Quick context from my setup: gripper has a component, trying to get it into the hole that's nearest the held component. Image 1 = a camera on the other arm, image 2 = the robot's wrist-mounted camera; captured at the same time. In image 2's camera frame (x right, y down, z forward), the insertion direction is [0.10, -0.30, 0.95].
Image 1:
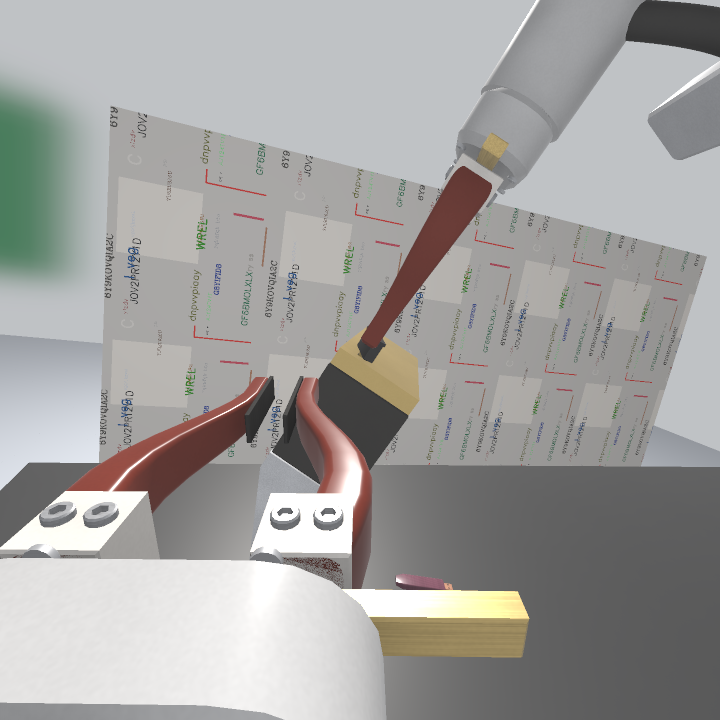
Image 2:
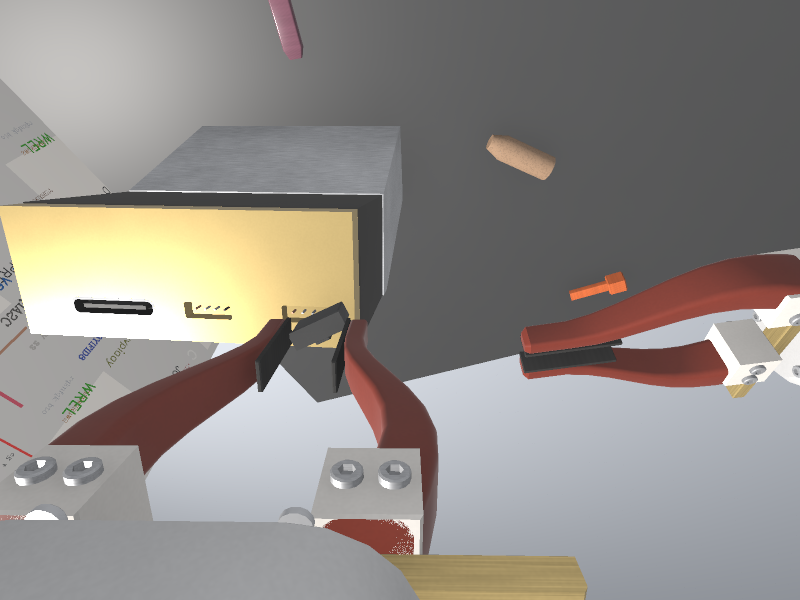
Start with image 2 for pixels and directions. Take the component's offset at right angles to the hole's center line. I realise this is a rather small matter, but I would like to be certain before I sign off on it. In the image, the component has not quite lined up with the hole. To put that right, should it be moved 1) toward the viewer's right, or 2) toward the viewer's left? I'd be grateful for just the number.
2

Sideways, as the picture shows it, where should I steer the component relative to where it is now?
Further left

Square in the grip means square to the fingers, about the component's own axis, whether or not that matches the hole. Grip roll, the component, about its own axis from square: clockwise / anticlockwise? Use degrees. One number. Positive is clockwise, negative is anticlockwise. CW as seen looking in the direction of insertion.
-25.7

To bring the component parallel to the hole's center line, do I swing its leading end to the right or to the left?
right

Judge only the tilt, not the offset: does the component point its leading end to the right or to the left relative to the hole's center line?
left

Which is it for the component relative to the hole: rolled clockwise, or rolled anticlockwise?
anticlockwise

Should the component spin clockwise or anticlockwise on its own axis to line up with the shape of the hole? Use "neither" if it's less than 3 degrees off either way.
clockwise
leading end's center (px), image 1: (364, 354)
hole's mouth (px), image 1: (364, 355)
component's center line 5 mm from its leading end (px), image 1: (368, 347)
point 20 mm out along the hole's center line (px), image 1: (381, 328)
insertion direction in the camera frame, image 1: [-0.54, 0.81, 0.22]
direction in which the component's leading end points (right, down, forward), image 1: [-0.52, 0.80, 0.30]
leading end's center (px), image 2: (324, 318)
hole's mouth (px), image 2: (306, 314)
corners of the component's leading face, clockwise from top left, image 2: (298, 320), (342, 300), (349, 315), (306, 335)
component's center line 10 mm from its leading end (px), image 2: (319, 327)
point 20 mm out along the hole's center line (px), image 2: (289, 332)
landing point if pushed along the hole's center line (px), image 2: (325, 316)
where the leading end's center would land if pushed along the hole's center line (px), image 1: (362, 357)
